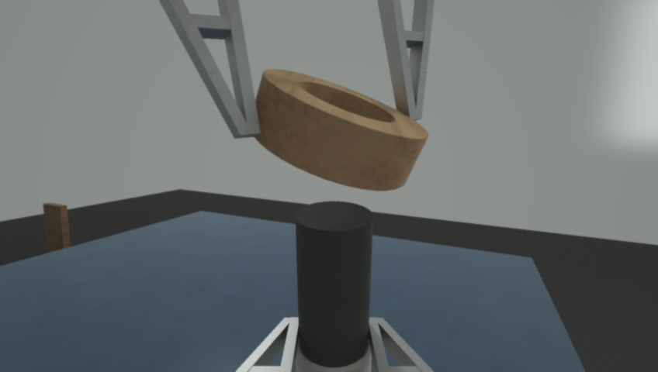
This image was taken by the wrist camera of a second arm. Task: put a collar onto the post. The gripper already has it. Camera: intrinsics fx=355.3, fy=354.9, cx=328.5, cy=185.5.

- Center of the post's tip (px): (334,214)
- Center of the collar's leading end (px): (329,148)
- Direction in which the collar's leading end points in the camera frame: [-0.34, 0.86, 0.39]
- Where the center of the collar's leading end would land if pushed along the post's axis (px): (329,208)

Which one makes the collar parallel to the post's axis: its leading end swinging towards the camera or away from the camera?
Towards

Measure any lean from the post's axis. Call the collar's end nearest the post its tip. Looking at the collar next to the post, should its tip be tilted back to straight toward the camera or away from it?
Its tip should be tilted back toward the camera.

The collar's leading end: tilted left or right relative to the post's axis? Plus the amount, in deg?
Left, 20°

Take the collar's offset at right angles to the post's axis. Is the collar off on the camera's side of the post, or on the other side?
the other side

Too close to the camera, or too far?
Too far.
